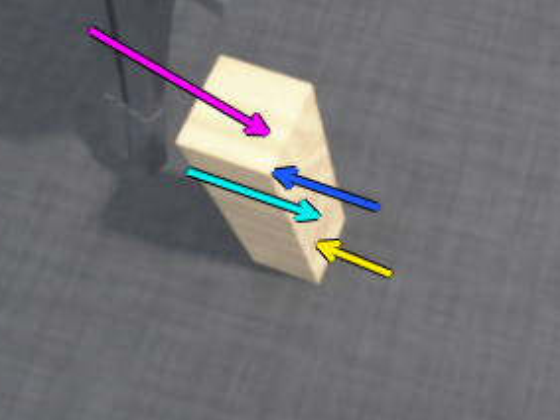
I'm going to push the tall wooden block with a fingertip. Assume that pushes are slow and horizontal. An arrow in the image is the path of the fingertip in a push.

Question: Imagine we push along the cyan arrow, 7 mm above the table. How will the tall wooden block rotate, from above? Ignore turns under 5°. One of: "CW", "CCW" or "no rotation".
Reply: CW
